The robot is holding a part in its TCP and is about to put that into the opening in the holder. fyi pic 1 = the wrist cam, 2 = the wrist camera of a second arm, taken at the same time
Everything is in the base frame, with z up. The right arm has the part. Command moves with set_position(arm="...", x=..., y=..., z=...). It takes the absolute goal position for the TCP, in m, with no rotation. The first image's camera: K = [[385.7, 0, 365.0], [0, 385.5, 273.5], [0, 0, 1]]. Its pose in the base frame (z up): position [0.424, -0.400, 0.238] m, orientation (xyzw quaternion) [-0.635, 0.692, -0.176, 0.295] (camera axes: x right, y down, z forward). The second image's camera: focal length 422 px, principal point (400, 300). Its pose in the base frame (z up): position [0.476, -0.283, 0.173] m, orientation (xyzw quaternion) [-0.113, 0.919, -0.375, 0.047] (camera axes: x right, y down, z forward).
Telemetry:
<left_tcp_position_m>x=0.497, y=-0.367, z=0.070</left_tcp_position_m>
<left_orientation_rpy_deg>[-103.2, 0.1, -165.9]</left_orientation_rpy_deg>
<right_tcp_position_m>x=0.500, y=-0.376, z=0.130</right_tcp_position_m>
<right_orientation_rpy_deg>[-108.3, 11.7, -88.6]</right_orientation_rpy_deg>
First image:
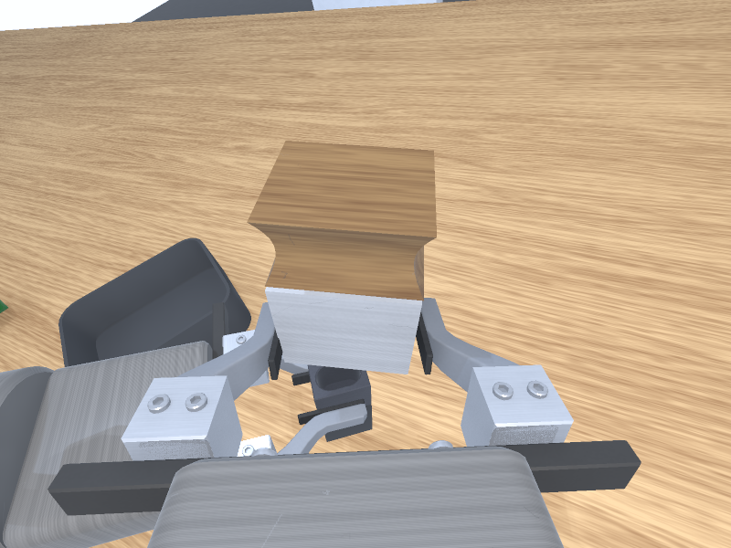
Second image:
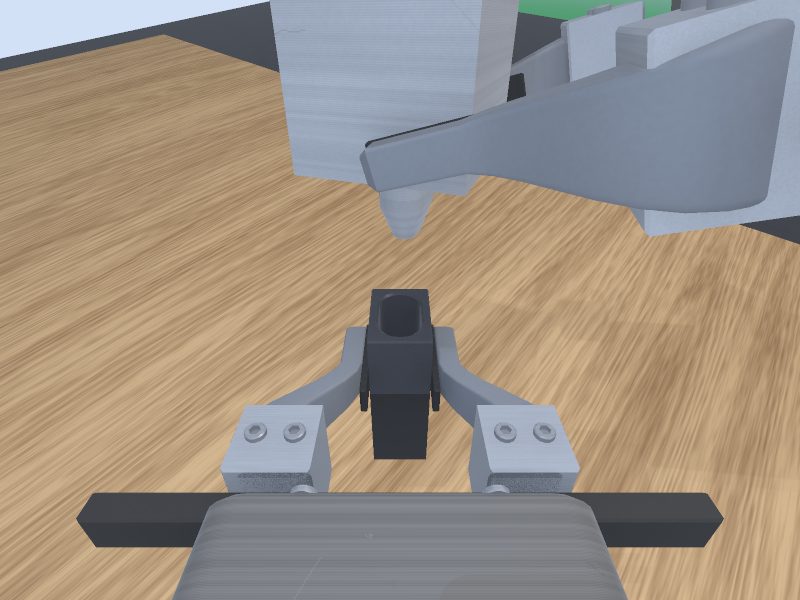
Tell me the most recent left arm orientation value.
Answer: [-103.2, 0.1, -165.9]
